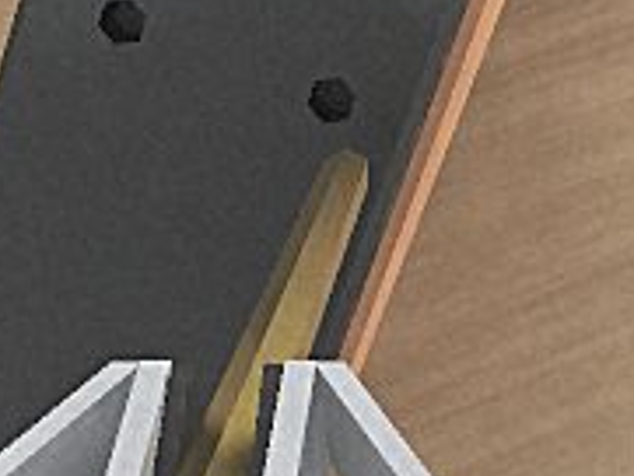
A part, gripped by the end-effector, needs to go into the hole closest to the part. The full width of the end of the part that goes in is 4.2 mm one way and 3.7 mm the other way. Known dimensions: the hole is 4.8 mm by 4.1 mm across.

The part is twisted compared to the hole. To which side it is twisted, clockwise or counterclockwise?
Counterclockwise
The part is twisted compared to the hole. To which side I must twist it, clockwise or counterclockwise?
Clockwise
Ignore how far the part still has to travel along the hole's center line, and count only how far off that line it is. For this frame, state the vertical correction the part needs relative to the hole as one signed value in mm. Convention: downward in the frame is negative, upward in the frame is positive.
+3 mm
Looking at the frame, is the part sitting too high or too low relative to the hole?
Too low
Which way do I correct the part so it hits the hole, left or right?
left
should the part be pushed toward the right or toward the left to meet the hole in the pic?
toward the left
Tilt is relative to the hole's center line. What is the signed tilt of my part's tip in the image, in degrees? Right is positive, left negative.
-3.2°
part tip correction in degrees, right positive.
3.2
